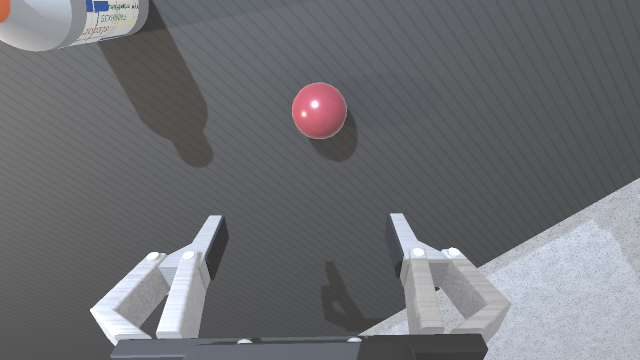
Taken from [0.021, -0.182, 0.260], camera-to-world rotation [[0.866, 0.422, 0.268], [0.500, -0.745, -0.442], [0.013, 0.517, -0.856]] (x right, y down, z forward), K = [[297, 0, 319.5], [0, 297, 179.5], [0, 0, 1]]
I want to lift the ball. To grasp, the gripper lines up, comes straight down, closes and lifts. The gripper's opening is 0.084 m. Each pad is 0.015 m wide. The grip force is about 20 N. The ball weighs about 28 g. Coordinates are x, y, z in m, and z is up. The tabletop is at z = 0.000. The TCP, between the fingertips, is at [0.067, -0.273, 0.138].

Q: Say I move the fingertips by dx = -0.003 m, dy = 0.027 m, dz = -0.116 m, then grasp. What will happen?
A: It's held firmly, and lifts cleanly.
